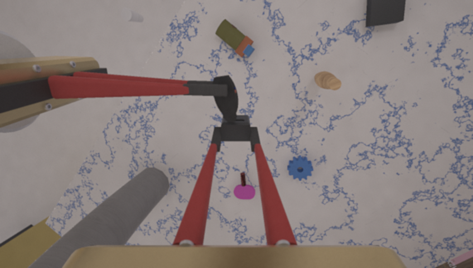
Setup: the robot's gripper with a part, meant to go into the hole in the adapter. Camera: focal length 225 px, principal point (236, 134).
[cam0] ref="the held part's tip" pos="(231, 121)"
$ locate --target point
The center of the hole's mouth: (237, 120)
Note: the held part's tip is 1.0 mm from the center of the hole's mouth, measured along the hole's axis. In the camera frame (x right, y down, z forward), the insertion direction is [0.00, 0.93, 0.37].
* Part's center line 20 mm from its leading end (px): (226, 97)
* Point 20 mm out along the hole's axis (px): (237, 95)
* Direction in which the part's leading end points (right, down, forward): [0.21, 0.88, 0.43]
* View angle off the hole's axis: 72°
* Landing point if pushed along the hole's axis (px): (231, 122)
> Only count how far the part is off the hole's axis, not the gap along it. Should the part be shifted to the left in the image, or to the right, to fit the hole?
It should be shifted to the right.
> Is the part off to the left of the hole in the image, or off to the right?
It's off to the left.
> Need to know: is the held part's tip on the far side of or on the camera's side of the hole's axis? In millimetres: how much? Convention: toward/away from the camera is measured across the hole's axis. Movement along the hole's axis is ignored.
Unclear from this view: probably between 14.0 mm to the camera's side and 3.0 mm to the camera's side. A closer look or another angle would help.
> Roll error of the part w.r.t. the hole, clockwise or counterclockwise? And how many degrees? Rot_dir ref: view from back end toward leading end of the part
Can't tell exactly from this view: probably between 28° clockwise and 5° counterclockwise. A closer look or another angle would help.
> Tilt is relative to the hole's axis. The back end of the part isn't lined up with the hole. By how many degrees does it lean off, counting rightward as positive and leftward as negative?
-12°
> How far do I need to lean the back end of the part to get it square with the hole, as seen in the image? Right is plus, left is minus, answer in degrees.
12°
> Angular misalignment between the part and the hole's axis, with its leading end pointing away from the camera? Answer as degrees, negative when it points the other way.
5
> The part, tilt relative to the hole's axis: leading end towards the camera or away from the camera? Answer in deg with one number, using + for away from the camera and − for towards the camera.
5
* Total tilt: 13°
